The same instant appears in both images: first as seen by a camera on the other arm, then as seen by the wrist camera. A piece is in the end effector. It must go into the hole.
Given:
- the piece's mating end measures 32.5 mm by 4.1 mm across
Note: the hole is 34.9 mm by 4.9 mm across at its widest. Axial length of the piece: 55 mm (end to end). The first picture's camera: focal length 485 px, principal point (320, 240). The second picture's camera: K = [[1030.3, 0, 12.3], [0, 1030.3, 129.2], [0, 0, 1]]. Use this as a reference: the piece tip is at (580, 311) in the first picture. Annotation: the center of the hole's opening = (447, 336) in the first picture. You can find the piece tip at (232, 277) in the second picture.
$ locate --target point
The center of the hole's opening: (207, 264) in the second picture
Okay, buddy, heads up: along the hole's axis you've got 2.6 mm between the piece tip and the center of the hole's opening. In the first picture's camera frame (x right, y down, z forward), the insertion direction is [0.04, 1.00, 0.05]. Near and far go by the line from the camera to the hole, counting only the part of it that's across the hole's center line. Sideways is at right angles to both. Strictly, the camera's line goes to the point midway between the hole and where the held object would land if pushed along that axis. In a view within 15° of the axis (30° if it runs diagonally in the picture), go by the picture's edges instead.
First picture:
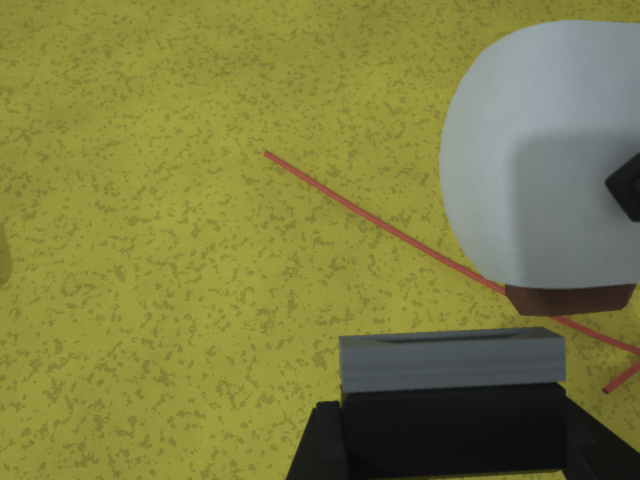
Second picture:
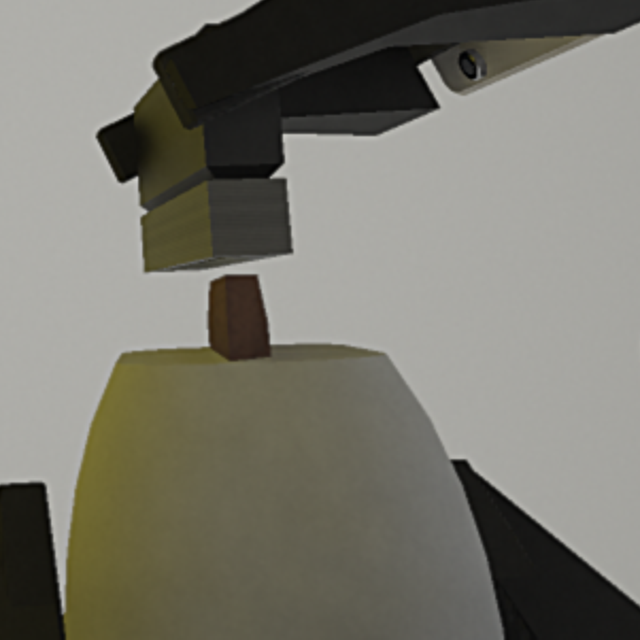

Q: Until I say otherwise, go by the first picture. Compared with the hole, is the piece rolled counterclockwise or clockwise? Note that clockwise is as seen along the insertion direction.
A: counterclockwise

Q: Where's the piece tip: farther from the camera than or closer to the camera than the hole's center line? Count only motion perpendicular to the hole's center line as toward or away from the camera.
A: farther
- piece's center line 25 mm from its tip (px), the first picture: (579, 191)
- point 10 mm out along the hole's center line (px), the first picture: (446, 286)
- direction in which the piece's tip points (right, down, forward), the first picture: [0.04, 1.00, 0.05]
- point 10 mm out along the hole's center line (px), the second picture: (213, 342)
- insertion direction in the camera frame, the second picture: [-0.04, -0.98, 0.18]
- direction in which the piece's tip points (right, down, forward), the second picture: [-0.04, -0.98, 0.18]
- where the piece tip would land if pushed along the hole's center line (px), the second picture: (230, 252)
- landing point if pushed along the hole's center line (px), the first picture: (580, 324)

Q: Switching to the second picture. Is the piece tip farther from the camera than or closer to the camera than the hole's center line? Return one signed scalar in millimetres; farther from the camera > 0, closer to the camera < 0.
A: -30

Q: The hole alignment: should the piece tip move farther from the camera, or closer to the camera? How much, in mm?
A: 30 mm farther
